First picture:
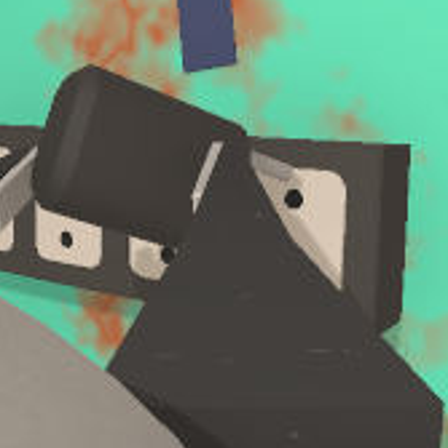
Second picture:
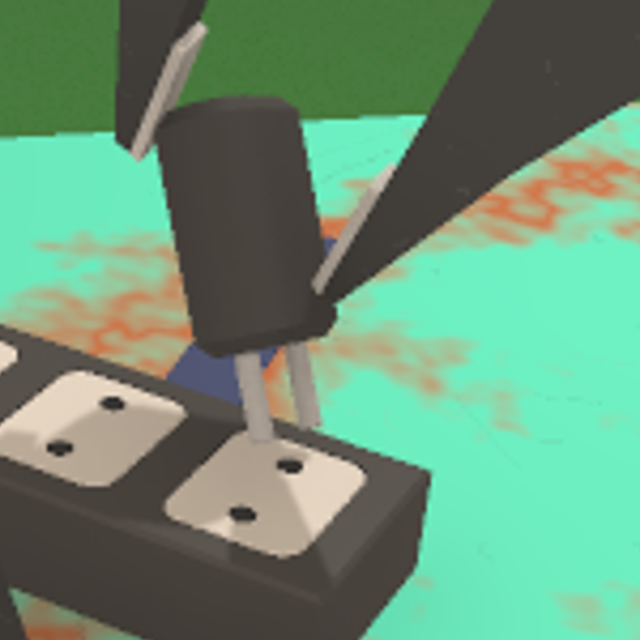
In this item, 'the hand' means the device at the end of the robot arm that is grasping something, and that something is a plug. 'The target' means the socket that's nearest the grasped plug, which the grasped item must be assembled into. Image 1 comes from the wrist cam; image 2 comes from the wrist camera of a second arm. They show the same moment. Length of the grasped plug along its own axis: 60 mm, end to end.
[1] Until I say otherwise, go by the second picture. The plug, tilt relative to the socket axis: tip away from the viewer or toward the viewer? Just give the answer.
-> toward
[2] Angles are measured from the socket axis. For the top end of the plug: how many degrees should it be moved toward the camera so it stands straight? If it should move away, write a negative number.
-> +29°
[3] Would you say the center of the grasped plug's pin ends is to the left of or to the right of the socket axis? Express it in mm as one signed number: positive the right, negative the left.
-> 3
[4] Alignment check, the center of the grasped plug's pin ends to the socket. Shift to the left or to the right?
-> left
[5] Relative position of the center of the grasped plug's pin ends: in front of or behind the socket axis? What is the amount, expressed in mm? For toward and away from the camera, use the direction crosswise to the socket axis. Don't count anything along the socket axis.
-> 7 mm behind
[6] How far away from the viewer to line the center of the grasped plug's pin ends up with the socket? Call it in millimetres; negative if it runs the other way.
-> -7
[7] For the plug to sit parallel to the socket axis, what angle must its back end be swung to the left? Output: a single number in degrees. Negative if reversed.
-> -17
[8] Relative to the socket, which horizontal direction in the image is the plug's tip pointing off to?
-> Right
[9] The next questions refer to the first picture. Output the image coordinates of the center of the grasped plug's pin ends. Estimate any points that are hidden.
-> (279, 211)
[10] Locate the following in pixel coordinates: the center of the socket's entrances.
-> (292, 236)
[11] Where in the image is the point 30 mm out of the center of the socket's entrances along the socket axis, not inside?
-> (232, 253)
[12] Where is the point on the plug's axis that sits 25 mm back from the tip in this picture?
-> (193, 181)
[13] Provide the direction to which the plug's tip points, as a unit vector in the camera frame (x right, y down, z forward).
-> [0.76, 0.31, 0.57]
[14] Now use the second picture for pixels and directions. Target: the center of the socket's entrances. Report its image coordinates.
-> (266, 489)
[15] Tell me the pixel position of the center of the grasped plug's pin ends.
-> (287, 435)
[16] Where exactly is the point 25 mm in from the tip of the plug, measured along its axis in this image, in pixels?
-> (261, 299)
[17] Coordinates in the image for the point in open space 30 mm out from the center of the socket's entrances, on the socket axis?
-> (282, 345)
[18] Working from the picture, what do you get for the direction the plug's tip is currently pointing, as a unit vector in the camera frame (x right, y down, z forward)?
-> [0.20, 0.98, 0.11]
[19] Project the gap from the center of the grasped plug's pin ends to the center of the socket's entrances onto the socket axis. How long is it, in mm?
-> 8 mm
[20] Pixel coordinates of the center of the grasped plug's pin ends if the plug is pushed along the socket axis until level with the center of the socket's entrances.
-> (283, 471)
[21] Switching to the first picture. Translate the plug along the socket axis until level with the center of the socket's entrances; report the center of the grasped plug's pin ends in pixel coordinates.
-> (293, 208)
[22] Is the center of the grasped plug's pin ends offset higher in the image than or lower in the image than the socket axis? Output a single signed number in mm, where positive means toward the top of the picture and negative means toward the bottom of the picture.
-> 7
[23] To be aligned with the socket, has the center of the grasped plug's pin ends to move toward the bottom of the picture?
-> yes
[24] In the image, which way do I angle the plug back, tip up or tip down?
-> Tip up
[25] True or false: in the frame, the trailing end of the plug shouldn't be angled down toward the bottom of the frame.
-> False
